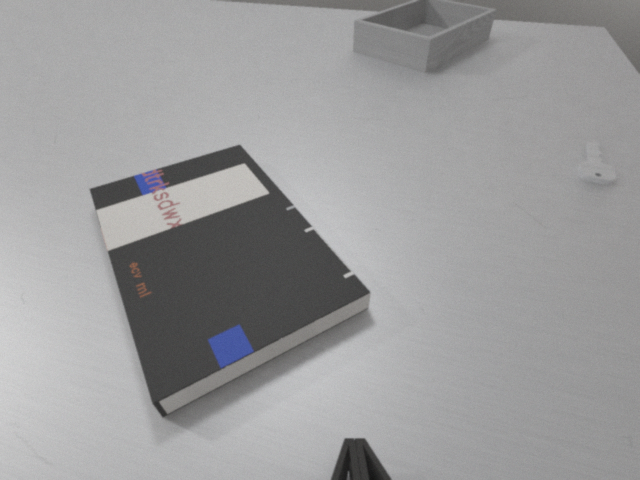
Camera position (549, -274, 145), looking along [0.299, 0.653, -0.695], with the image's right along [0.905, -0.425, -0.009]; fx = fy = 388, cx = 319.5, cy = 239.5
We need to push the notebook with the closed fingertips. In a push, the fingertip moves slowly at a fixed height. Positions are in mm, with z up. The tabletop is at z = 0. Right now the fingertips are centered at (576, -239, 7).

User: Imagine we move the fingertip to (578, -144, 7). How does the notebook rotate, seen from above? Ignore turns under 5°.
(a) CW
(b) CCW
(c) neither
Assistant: b
